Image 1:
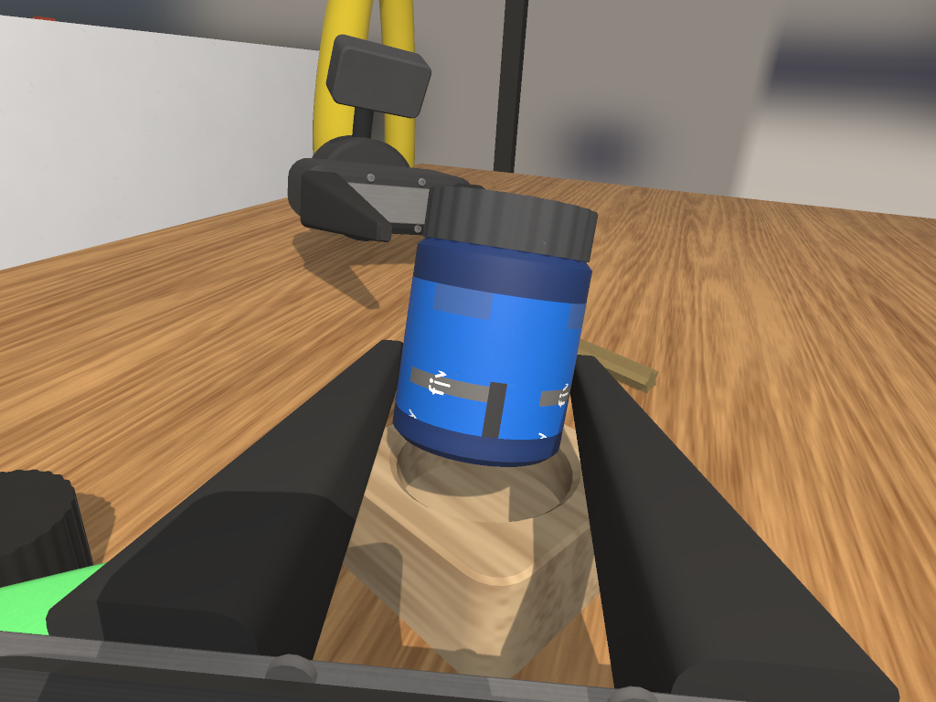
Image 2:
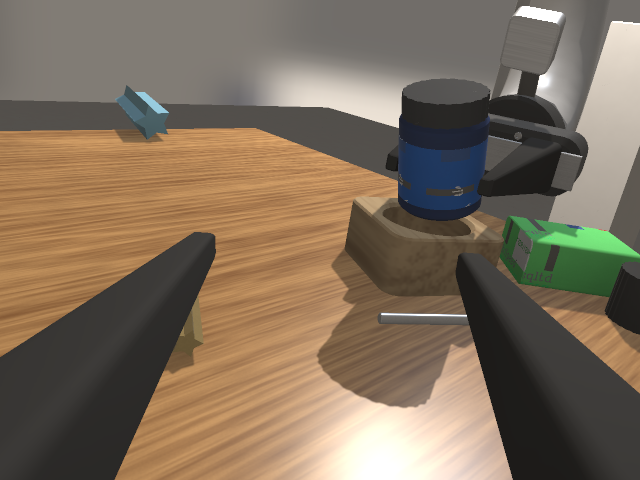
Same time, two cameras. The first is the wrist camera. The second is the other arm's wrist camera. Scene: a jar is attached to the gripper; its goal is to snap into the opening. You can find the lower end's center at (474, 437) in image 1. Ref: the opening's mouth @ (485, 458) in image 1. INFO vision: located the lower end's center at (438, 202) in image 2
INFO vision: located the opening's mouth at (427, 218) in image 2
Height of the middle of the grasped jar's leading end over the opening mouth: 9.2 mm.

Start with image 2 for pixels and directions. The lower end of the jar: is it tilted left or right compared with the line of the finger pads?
right

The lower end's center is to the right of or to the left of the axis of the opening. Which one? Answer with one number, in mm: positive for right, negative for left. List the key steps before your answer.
Lower end at (438, 202), opening at (427, 218)
Gap along the axis ≈ 9.2 mm
Pushed straight in, it lands at (435, 218)
Its miss has a component of 7.8 px right
Scale that way ≈ 1.82 px/mm
Offset = 7.8 / 1.82 = 4.3 mm
Answer: +4.3

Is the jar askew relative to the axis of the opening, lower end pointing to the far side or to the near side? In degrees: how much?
far side, 13°

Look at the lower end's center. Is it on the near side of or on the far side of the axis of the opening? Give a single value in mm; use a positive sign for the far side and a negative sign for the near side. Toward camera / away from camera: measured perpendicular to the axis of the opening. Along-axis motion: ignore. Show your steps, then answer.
Image 2: lower end at (438, 202), opening at (427, 218)
Image 1: lower end at (474, 437), opening at (485, 458)
Let g be the gap along the axis, d the offset away from image 2's camera, and s the offset to the right in image 2
s ≈ 4.3 mm
In image 2 it looks 9.7 mm out along the axis: 0.96 g + 0.29 d = 9.7
In image 1 it looks 5.2 mm out along the axis: 0.82 g - 0.54 d - 0.16 s = 5.2
Solving: g = 9.2 mm, d = 3.0 mm
Answer: +3.0

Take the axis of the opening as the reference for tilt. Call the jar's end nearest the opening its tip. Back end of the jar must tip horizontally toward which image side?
Right
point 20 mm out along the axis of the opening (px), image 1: (490, 395)
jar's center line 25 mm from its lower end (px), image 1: (489, 347)
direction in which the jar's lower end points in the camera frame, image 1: [-0.15, 0.98, 0.15]
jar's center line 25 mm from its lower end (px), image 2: (441, 160)
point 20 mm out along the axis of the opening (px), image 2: (434, 183)
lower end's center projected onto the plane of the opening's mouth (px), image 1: (472, 466)

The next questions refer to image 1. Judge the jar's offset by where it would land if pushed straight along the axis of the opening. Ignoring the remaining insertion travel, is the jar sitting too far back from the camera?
No.

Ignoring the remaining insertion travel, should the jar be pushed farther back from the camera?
Yes.
